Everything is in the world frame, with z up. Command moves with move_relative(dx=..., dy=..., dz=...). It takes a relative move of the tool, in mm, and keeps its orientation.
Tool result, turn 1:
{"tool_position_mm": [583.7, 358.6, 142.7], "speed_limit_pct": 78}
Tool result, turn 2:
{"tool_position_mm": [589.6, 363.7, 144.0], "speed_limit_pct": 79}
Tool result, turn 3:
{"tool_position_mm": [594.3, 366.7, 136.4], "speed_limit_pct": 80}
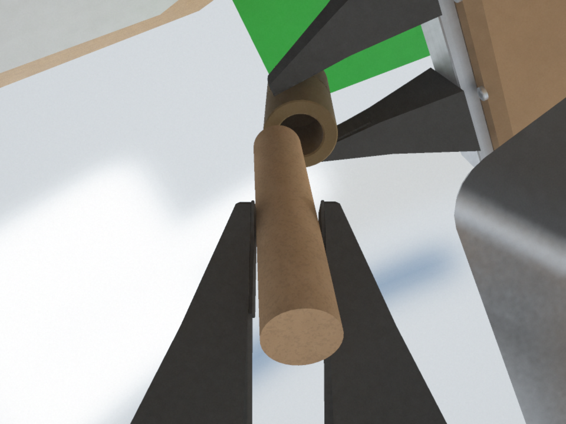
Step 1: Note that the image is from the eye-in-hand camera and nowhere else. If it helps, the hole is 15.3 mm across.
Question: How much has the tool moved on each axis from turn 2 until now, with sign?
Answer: [4.7, 3.0, -7.6]
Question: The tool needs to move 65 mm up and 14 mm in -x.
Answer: move_relative(dx=-14.0, dy=0.0, dz=65.0)
